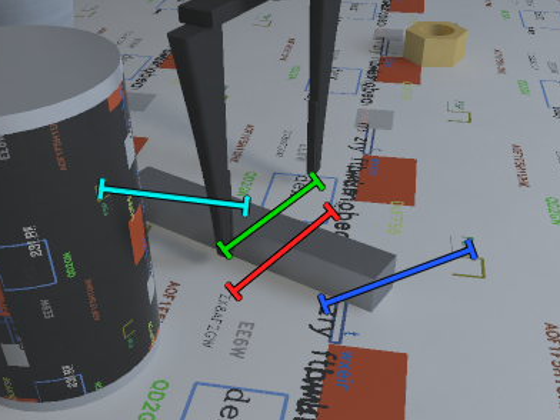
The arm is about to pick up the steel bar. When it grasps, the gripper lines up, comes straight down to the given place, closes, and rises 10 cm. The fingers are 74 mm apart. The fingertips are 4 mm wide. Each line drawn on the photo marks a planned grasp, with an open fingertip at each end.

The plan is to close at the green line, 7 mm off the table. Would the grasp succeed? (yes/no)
yes
